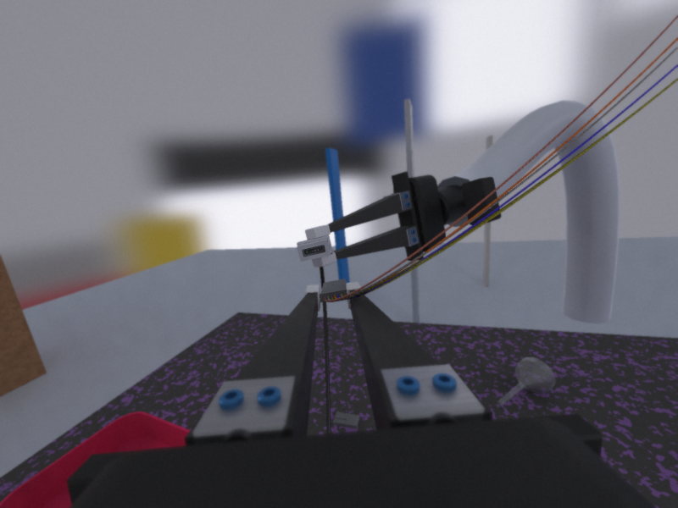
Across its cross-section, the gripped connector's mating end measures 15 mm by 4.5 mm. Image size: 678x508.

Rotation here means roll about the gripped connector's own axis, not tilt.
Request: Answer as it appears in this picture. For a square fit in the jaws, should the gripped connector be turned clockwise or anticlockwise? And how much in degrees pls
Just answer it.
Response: 8° clockwise

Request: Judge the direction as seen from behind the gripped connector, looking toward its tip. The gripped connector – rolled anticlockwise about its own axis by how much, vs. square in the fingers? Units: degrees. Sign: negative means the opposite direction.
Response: 8
